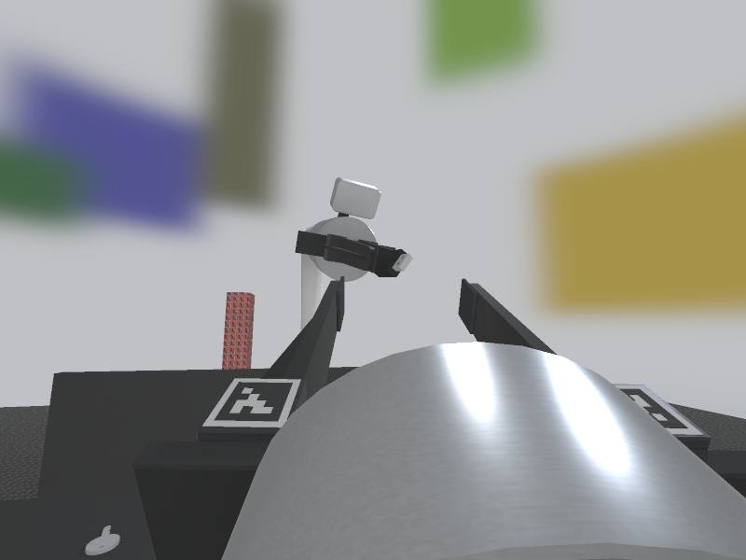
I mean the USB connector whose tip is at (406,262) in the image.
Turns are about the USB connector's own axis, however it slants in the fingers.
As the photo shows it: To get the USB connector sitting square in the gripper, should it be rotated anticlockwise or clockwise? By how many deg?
30 deg anticlockwise
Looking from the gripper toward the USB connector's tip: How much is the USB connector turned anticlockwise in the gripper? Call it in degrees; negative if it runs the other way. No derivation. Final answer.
30
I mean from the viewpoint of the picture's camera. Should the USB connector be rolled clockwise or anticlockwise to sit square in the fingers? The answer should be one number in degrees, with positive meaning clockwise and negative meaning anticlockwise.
-30
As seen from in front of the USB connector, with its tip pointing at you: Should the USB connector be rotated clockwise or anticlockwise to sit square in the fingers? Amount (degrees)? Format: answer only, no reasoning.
30 deg anticlockwise
